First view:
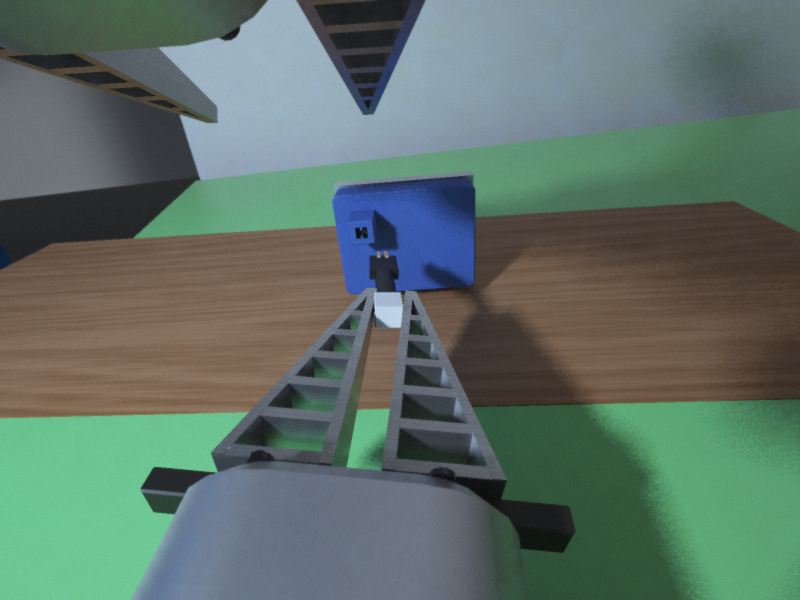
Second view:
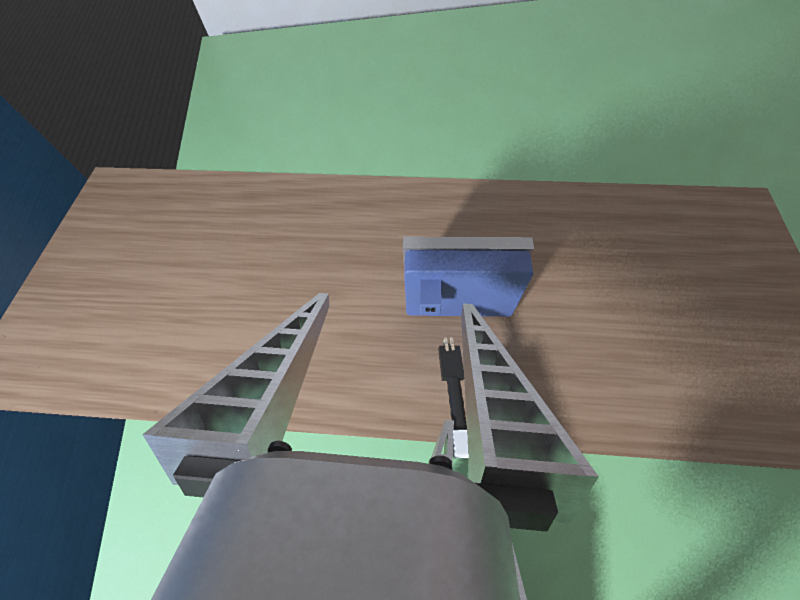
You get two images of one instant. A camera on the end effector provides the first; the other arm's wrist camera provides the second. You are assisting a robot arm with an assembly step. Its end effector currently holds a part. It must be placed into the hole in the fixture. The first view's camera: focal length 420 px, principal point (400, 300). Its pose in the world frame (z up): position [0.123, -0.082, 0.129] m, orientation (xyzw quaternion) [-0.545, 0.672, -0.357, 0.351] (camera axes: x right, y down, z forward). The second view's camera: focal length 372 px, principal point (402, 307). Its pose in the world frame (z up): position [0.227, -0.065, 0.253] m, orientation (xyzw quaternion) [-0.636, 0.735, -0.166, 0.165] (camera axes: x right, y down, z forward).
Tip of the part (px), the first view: (382, 256)
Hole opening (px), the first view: (361, 233)
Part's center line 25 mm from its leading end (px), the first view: (384, 274)
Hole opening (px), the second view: (430, 309)
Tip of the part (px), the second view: (447, 339)
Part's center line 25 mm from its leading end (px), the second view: (453, 378)
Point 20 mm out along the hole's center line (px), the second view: (430, 340)
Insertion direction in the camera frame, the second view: [0.03, -0.89, 0.45]
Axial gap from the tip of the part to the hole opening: 16 mm
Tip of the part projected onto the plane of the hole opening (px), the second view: (447, 314)
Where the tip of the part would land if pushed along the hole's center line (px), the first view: (383, 243)
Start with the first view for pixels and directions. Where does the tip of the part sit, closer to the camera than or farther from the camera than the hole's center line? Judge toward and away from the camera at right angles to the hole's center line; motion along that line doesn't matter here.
Farther
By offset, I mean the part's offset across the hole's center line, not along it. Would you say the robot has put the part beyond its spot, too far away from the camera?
Yes
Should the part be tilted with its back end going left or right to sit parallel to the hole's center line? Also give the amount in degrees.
3° left
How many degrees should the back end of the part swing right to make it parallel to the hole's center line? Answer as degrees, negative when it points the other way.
-3
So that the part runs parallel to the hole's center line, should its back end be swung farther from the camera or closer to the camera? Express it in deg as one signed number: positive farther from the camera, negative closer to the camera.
7
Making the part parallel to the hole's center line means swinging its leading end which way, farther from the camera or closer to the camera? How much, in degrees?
7° closer
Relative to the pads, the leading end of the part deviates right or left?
Left
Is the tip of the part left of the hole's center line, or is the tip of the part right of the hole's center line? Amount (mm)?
12 mm right
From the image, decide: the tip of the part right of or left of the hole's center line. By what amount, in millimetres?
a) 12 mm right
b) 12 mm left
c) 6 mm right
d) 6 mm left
a
